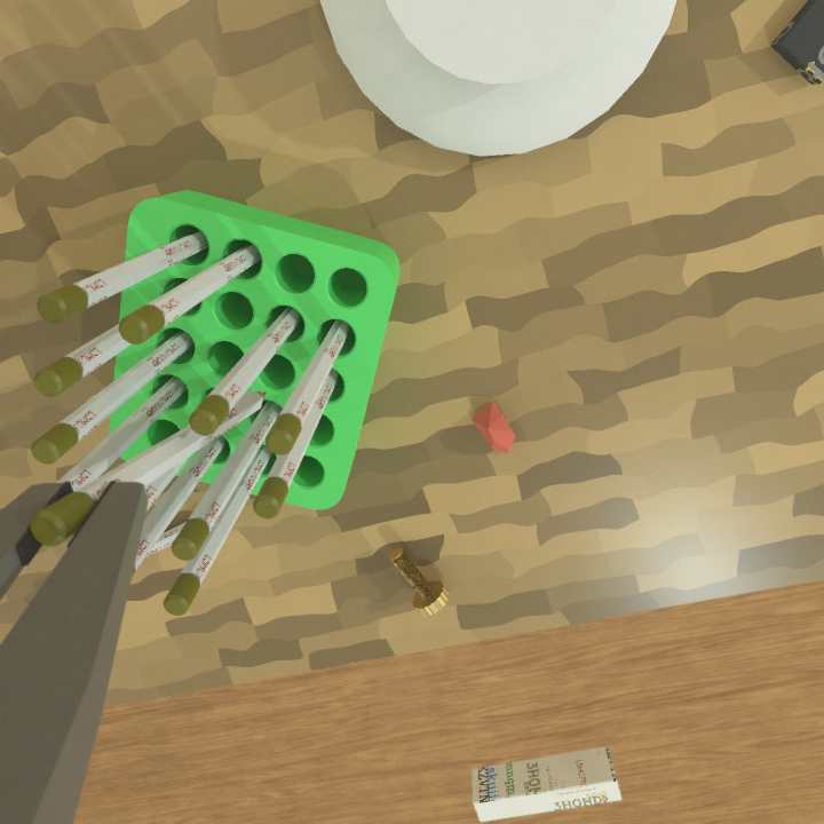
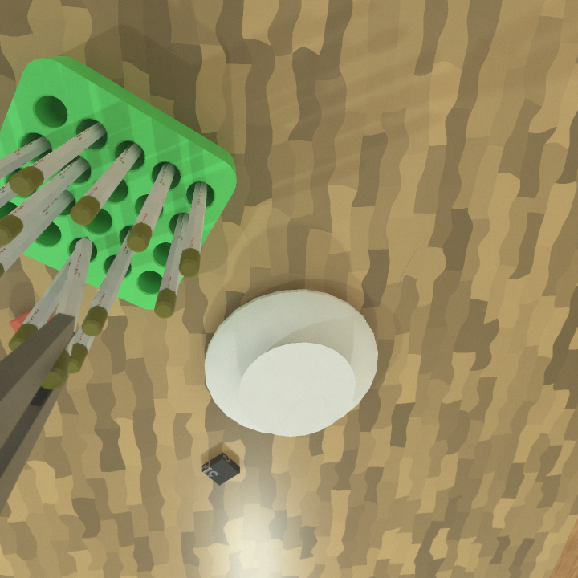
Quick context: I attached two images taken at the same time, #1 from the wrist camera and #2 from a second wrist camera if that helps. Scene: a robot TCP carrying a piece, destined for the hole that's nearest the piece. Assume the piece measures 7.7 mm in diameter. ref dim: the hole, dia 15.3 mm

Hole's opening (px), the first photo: [275, 372]
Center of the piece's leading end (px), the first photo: [265, 392]
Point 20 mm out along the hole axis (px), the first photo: [263, 390]
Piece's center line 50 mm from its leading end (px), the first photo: [210, 427]
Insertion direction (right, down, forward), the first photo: [0.05, -0.38, 0.92]
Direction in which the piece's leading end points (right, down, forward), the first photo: [0.14, -0.24, 0.96]
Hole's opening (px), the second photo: [97, 220]
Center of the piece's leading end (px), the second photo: [86, 237]
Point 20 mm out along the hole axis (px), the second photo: [88, 233]
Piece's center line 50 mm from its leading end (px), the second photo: [77, 274]
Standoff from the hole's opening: 21.9 mm
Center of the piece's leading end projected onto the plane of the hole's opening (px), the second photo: [96, 222]
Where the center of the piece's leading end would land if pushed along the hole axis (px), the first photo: [278, 373]

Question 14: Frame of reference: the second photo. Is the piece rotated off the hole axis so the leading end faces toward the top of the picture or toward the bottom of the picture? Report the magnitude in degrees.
Down, 2°

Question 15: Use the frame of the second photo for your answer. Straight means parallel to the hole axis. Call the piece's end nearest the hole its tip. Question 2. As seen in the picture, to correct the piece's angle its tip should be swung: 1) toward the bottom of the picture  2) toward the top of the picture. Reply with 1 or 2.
2

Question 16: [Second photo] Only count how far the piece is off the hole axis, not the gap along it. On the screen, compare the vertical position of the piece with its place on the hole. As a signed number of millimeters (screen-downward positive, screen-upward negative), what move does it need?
-1.1 mm

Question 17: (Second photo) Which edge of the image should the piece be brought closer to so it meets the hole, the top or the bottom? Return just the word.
top

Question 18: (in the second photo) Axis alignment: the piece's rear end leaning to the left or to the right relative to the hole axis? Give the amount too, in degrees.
Right, 10°

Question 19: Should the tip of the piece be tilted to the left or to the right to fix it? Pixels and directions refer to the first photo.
The tip should be tilted to the left.

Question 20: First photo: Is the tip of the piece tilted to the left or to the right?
The tip is tilted to the right.
